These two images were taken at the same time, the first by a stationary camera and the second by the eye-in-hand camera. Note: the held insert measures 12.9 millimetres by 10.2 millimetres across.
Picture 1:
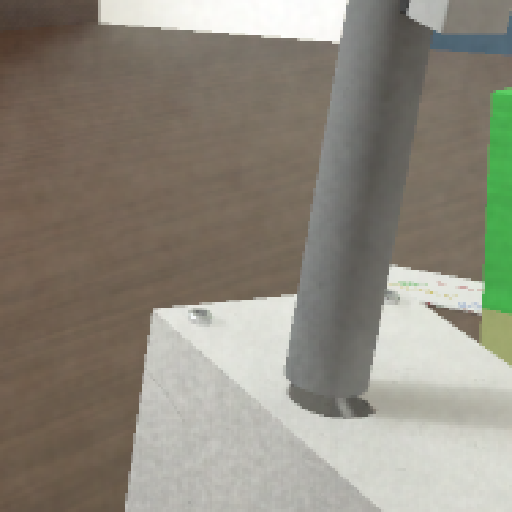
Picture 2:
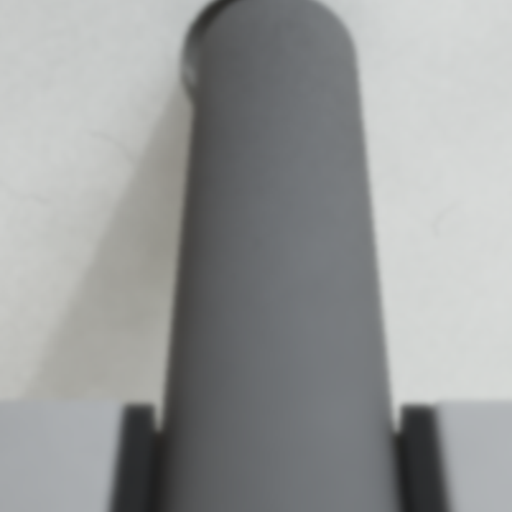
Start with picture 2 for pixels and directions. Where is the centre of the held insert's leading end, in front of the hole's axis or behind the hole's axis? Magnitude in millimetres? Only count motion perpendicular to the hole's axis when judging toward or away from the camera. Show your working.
Picture 2: tip at (277, 66), hole at (262, 63)
Picture 1: tip at (327, 377), hole at (333, 397)
Let g be the gap along the axis, d the offset away from picture 2's camera, and s the offset to the right in picture 2
s ≈ 1.3 mm
In picture 2 it looks 0.2 mm out along the axis: 0.35 g + 0.94 d - 0.01 s = 0.2
In picture 1 it looks 2.6 mm out along the axis: 0.91 g + 0.24 d + 0.34 s = 2.6
Solving: g = 2.6 mm, d = -0.7 mm
Answer: in front, 0.7 mm
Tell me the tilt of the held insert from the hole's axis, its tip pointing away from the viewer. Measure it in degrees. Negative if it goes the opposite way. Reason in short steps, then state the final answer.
If it were straight, the held insert would be seen about 21° from end-on
It's seen about 22° from end-on
Its rear end leans 22 - 21 = 1° away from the viewer, so its tip points toward the viewer
Answer: -1
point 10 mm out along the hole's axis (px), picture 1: (344, 334)
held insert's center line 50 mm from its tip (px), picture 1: (384, 52)
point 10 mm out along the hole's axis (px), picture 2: (260, 109)
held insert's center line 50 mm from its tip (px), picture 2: (277, 386)
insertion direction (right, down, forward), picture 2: [0.00, -0.37, 0.93]
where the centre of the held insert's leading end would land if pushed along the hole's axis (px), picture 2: (277, 54)
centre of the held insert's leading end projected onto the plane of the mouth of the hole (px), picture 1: (324, 393)
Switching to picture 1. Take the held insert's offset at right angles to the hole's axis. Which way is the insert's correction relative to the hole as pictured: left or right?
Right
